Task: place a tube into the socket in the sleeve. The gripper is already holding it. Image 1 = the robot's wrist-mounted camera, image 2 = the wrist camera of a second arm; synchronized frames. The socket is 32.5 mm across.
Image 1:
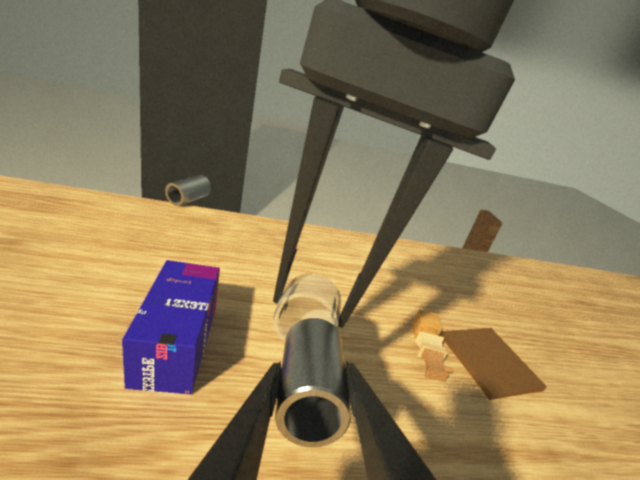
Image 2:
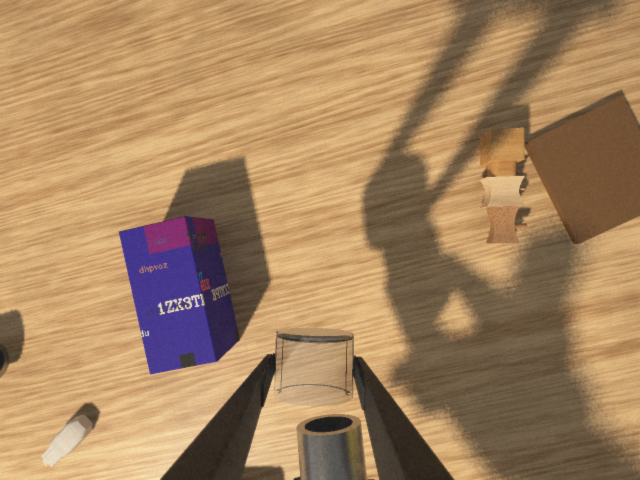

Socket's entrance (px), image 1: (305, 322)
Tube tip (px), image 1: (313, 343)
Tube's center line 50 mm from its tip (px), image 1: (312, 410)
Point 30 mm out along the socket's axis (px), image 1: (295, 352)
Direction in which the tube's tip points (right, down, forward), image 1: [-0.01, -0.31, 0.95]
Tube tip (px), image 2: (328, 423)
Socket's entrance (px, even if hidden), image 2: (313, 394)
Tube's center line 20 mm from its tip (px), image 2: (332, 468)
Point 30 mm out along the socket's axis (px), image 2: (311, 459)
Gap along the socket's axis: 14.1 mm
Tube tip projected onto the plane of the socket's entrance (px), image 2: (329, 393)
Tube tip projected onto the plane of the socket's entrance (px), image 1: (316, 329)
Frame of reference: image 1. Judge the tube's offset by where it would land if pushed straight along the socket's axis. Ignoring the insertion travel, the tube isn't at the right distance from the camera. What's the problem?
It's too far from the camera.
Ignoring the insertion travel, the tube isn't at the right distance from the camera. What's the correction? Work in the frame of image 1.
Bring it closer to the camera.
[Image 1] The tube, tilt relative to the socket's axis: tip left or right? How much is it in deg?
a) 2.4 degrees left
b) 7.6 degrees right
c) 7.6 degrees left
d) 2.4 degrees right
c
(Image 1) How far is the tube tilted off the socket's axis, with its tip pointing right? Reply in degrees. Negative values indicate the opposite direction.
-7.6
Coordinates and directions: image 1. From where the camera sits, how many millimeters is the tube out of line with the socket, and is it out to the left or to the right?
7.8 mm, to the right
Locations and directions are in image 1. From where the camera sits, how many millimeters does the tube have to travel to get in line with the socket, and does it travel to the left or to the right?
7.8 mm, to the left
